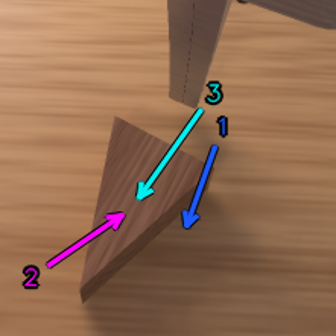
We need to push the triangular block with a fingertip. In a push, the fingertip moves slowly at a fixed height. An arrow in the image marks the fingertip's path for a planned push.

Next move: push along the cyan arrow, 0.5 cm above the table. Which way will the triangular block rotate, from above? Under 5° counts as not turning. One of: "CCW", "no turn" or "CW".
no turn
